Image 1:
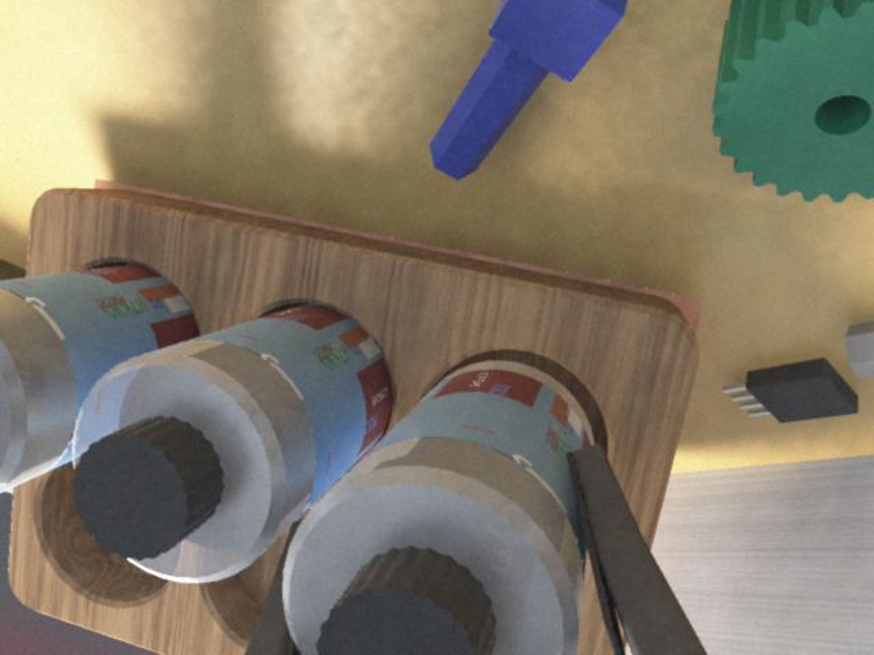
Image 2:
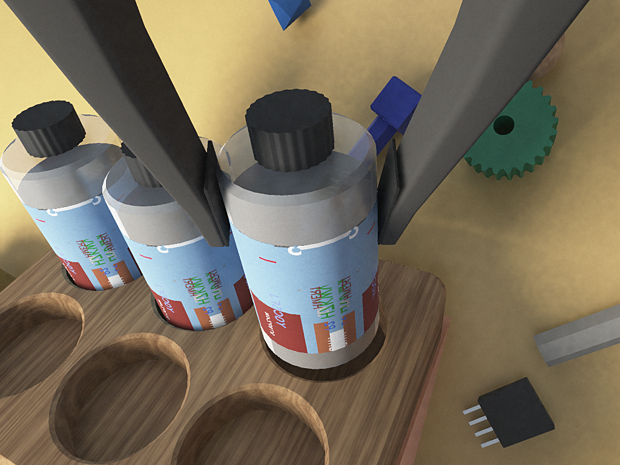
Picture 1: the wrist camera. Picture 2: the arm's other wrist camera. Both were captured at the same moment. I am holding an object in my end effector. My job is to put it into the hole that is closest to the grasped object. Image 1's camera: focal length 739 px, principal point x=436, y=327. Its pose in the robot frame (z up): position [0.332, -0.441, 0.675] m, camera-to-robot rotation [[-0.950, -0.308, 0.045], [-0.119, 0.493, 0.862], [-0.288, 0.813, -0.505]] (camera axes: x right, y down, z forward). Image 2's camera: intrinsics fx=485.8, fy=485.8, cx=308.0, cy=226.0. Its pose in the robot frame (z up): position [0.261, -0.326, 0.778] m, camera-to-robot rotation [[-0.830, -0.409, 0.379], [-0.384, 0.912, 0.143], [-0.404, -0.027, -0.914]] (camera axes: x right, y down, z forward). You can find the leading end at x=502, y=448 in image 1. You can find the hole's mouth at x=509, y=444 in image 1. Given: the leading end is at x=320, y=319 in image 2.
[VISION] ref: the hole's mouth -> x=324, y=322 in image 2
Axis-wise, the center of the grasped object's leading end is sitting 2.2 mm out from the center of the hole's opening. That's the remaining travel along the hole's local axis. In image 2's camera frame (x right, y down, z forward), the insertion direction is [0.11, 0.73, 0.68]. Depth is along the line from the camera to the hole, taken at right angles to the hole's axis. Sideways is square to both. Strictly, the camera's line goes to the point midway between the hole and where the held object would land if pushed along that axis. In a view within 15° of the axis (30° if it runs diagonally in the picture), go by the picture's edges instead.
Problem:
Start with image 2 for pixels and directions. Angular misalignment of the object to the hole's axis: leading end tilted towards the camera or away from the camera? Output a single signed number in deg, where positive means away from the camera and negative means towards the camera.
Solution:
0
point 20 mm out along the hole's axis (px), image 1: x=496, y=471
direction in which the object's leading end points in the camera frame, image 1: [0.24, -0.16, 0.96]
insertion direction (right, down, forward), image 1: [0.24, -0.16, 0.96]
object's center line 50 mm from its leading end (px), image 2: x=305, y=226
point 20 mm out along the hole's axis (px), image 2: x=319, y=290
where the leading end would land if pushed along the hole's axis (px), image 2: x=320, y=322
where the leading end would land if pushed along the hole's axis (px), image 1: x=503, y=445
